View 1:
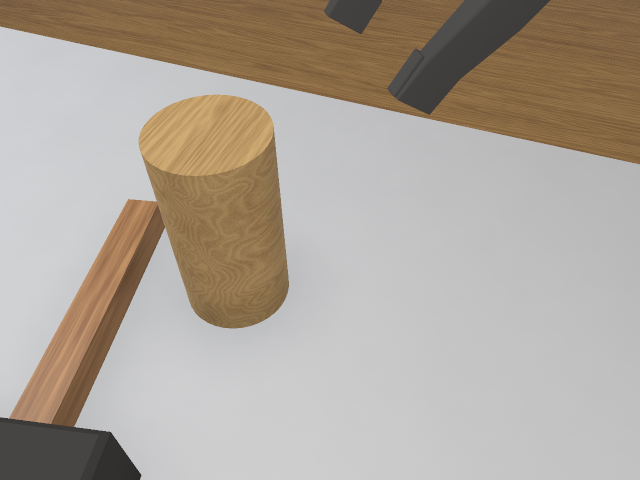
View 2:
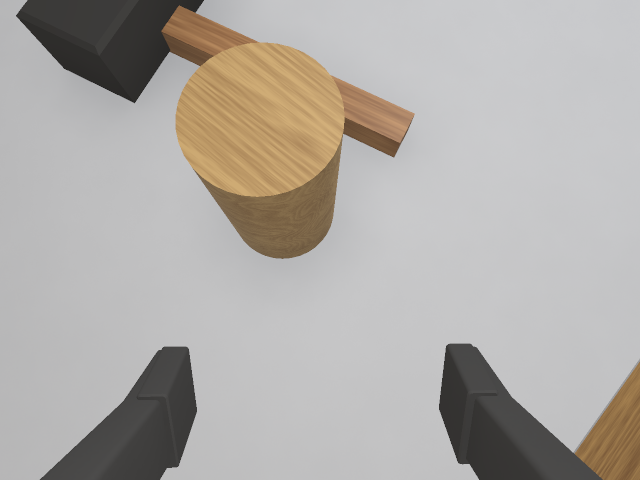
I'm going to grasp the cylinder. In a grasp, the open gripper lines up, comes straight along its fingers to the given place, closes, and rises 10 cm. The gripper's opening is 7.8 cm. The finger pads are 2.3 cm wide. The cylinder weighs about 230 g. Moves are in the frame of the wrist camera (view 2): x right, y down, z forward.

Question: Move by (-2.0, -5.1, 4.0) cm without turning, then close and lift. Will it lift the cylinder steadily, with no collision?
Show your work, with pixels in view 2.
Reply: Open fingertips: (172, 221) and (366, 219)
Their height above the table: 10.0 cm
Way in: clear.
The fingers overlap it by 0.9 cm from their tips.
They meet a corner or a slope.
That's too steep for friction to hold.
Answer: No

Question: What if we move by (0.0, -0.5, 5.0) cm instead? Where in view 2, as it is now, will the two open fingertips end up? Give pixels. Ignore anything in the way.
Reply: (226, 332) and (410, 330)

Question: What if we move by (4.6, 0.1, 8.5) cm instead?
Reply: (332, 330) and (487, 328)

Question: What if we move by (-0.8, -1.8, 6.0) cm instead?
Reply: (214, 298) and (388, 296)

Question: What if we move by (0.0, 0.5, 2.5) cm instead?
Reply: (212, 371) and (423, 369)

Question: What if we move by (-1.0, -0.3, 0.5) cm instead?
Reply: (166, 366) and (407, 363)

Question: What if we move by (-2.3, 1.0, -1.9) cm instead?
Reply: (87, 439) and (374, 436)

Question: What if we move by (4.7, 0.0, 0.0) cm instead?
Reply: (341, 380) and (589, 377)

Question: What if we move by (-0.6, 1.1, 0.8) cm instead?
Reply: (181, 405) and (416, 402)
